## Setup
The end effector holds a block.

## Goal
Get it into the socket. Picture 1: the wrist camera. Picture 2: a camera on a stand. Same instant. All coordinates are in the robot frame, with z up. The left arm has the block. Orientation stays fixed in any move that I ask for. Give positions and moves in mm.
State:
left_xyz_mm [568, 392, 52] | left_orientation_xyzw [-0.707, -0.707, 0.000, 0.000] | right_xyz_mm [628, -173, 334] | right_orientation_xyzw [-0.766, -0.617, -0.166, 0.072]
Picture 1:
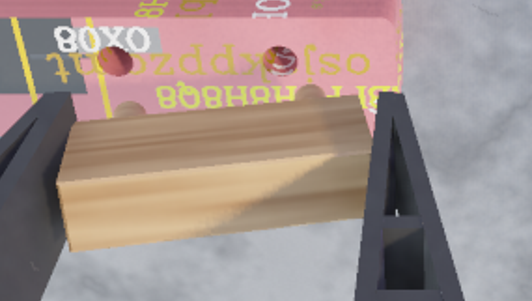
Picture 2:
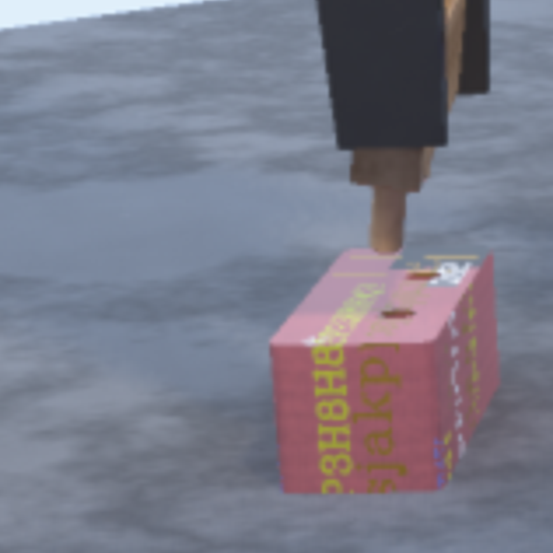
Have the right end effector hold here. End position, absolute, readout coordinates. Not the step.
[628, -173, 334]
